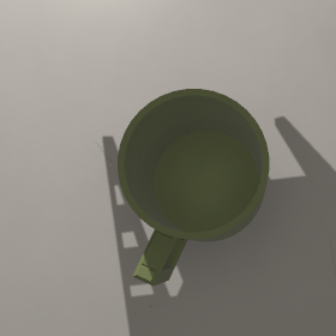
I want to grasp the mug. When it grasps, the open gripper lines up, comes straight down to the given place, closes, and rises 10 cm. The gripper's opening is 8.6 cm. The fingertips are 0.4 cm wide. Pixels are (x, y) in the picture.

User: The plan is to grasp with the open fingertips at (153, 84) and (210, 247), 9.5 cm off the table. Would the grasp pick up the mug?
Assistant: No
